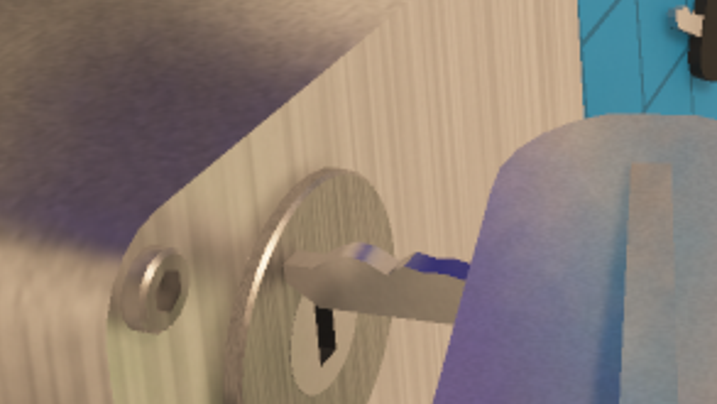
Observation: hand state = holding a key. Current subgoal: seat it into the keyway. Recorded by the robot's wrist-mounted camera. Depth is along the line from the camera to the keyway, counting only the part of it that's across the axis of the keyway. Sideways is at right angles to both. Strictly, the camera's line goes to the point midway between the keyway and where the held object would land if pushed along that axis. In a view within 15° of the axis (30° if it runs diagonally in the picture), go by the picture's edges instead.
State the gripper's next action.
Swing the key's back end 2.2° down in the image and 3.8° away from the camera, pivoting on its tip. Twist it 2.4° clockwise, as seen from its back end. Shift the key 5 mm down in the image and 9 mm away from the camera. Then slide it straight in.

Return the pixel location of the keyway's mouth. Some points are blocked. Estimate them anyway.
(324, 325)

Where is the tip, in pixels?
(291, 266)

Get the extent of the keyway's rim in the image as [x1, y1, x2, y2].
[313, 284, 336, 367]

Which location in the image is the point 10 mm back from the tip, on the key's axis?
(389, 278)

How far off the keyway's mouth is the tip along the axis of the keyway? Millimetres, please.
0 mm

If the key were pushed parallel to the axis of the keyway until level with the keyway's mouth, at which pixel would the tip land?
(289, 266)

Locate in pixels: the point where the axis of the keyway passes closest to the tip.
(327, 326)
